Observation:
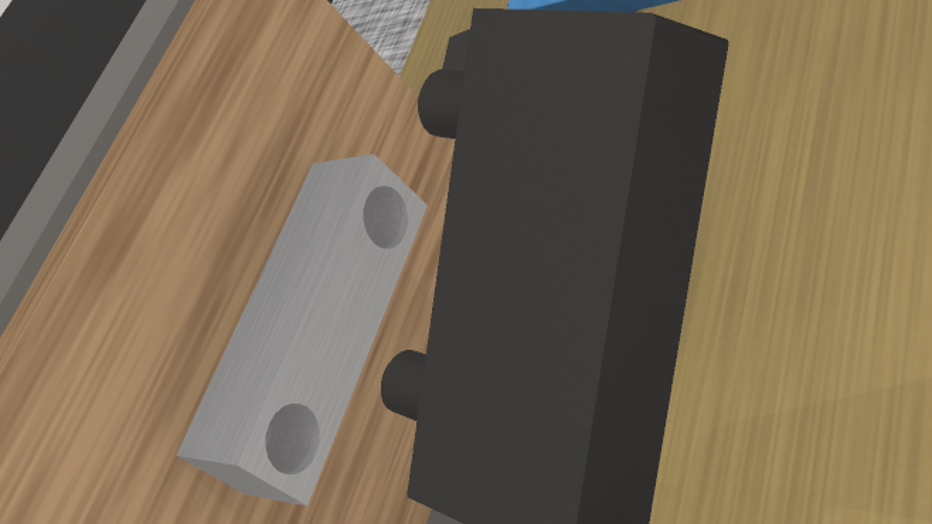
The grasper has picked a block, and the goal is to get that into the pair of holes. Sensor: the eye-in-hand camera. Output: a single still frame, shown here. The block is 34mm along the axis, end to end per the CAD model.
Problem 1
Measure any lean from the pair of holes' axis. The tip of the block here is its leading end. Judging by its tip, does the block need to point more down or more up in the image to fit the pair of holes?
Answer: down
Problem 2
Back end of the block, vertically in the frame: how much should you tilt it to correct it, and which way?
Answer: 13°, up
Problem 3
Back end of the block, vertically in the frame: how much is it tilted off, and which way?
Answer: 13°, down
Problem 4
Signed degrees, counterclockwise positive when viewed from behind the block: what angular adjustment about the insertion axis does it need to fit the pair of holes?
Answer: -32
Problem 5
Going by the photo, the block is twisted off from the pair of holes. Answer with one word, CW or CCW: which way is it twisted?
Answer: CCW
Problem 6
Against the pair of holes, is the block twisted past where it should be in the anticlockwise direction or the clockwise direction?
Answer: anticlockwise
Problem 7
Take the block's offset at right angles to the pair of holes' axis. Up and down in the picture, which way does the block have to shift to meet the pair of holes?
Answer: Down
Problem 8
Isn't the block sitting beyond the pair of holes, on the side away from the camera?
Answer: No
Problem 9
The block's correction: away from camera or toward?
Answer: Away from the camera.
